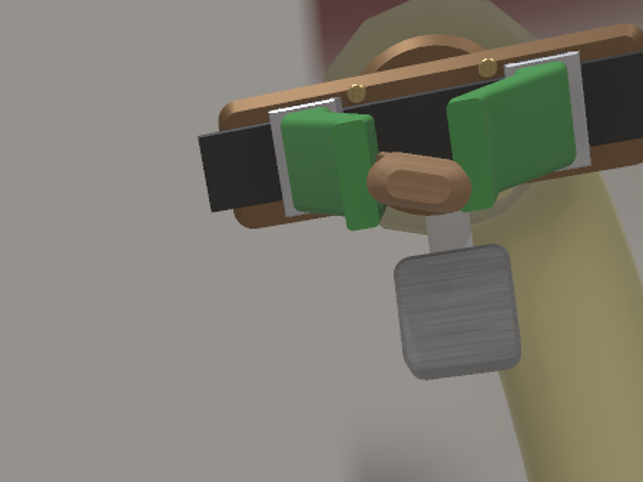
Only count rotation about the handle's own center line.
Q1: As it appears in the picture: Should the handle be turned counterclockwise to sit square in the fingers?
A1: Yes
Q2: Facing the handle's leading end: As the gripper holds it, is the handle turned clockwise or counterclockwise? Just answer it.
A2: Clockwise
